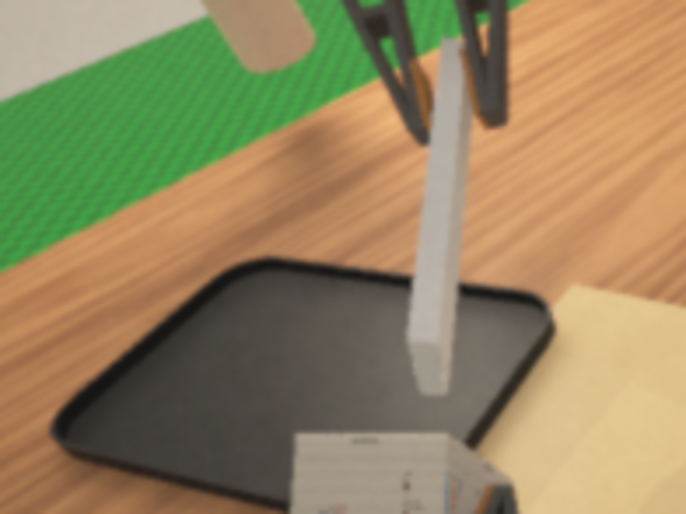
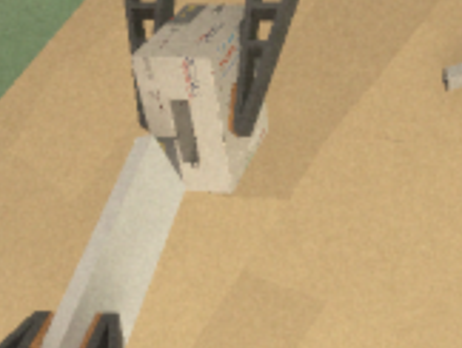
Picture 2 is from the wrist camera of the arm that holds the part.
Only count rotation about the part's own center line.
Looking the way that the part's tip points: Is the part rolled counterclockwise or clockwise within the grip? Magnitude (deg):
Counterclockwise, 19 deg
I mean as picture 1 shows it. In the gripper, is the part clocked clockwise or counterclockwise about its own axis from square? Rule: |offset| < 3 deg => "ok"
Clockwise
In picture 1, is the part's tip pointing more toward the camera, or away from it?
Toward
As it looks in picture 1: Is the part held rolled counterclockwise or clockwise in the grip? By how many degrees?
Clockwise, 19 deg
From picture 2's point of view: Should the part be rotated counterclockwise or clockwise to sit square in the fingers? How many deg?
Clockwise, 19 deg
